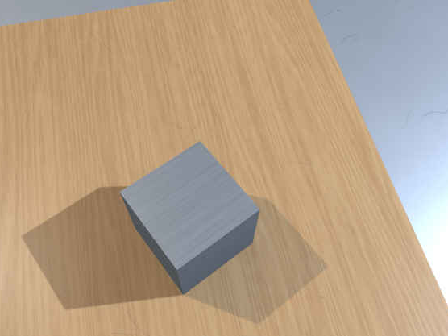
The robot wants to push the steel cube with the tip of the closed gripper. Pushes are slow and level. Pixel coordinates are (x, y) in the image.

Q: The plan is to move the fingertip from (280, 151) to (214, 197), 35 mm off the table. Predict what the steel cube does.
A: It slides along with almost no turn.

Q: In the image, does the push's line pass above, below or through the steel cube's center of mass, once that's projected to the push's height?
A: Through it

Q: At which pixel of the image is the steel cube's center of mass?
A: (191, 219)

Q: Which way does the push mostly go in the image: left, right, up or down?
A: left
